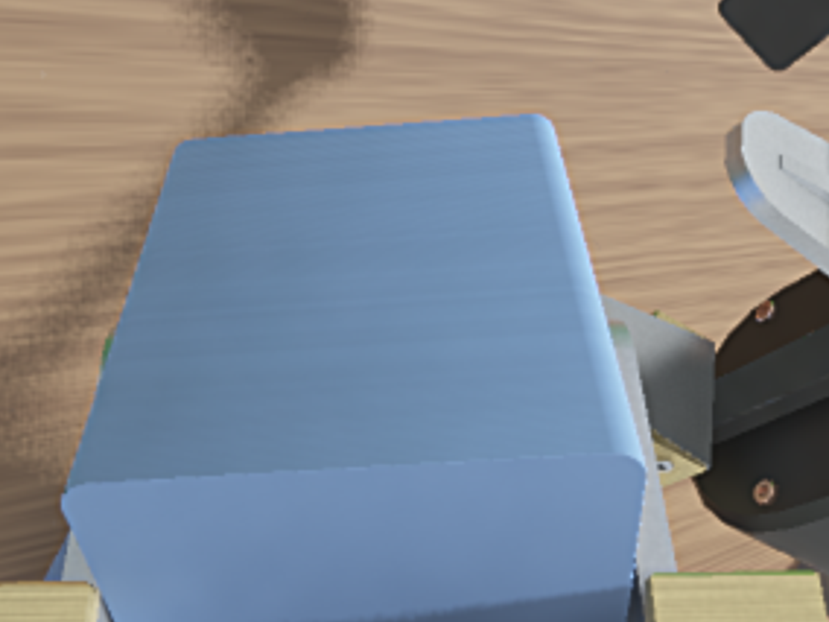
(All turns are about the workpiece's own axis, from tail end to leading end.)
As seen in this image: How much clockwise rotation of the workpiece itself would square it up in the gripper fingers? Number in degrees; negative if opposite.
5
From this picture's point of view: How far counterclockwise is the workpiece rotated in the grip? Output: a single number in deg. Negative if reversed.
5
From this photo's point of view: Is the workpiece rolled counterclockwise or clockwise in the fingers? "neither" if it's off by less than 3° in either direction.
counterclockwise
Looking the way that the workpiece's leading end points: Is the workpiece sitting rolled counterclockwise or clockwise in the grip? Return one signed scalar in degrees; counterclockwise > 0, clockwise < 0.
5
